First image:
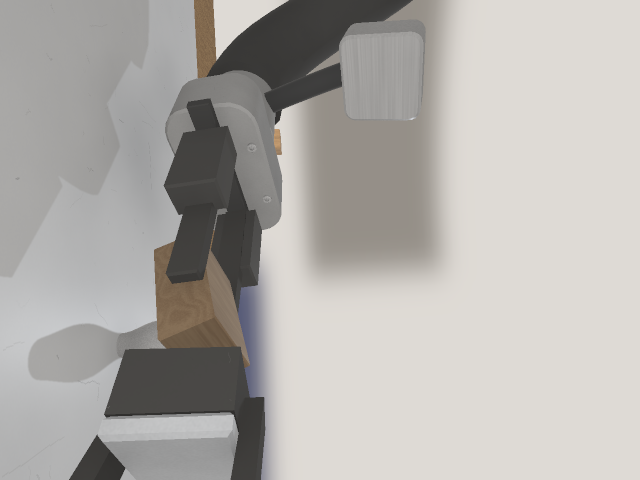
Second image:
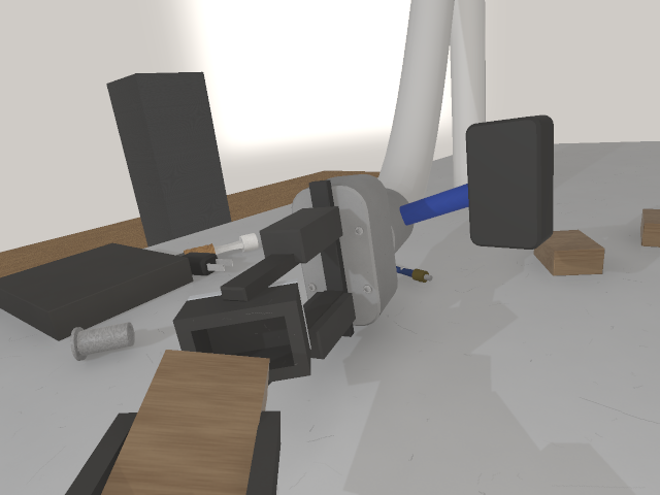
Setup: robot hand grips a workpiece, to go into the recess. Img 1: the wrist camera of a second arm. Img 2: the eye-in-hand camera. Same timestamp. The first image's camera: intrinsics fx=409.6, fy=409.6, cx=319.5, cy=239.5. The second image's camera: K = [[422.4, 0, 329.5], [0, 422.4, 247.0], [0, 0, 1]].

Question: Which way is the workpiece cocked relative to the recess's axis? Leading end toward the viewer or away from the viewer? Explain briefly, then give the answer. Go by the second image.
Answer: If it were straight, the workpiece would be seen about 34° from end-on
It's seen about 51° from end-on
Its back end leans 51 - 34 = 17° away from the viewer, so its leading end points toward the viewer
Answer: Toward

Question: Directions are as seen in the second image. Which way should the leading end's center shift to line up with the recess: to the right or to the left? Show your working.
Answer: Leading end at (219, 373), recess at (243, 348)
Gap along the axis ≈ 14.7 mm
Pushed straight in, it lands at (227, 350)
Its miss has a component of 15.0 px to the left
Scale that way ≈ 2.71 px/mm
Offset = 15.0 / 2.71 = 5.5 mm
Answer: Right

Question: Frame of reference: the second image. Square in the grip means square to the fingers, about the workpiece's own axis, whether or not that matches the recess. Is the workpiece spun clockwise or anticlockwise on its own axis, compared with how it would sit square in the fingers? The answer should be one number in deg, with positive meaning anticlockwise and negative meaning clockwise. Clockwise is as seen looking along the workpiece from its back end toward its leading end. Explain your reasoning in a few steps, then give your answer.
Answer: Across its leading end, its midline runs from (170, 369) to (267, 377)
Square in the fingers, that would run from (171, 371) to (267, 374)
So it's rolled about 5° clockwise
Answer: -5

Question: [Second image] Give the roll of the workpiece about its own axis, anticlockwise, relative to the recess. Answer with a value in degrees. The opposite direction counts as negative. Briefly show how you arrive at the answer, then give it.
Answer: Across its leading end, its midline runs from (170, 369) to (267, 377)
Matched to the recess, that would run from (173, 377) to (265, 368)
So it's rolled about 15° clockwise
Answer: -15
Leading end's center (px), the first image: (208, 354)
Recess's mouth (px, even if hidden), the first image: (197, 386)
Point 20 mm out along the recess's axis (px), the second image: (234, 380)
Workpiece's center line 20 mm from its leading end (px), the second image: (204, 426)
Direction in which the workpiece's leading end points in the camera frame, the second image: [0.01, -0.54, 0.84]
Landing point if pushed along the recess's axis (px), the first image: (201, 394)
